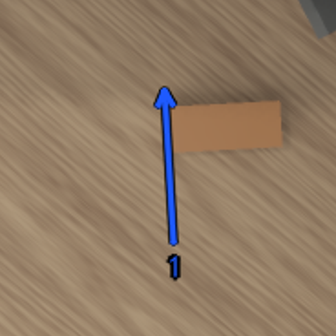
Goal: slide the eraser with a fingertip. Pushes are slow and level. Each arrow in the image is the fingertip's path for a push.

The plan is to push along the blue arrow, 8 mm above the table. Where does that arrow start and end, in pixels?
From (173, 242) to (164, 90)

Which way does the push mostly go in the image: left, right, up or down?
up

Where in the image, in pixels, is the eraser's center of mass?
(221, 126)

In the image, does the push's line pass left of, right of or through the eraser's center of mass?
Left of it

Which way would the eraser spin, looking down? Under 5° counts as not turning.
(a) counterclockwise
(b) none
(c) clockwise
c
